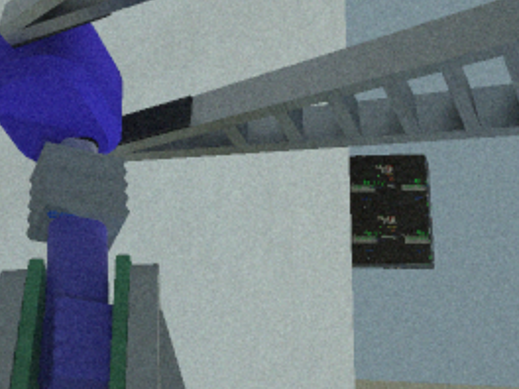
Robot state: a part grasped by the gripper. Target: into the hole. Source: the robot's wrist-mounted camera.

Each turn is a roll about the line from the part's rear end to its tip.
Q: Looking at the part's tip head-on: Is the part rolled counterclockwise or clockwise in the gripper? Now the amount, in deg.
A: counterclockwise, 24°
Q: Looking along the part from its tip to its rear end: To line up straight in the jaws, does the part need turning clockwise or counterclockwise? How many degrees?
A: clockwise, 24°
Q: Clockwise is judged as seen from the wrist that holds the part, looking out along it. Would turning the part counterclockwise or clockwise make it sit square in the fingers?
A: counterclockwise
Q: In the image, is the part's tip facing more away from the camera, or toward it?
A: away
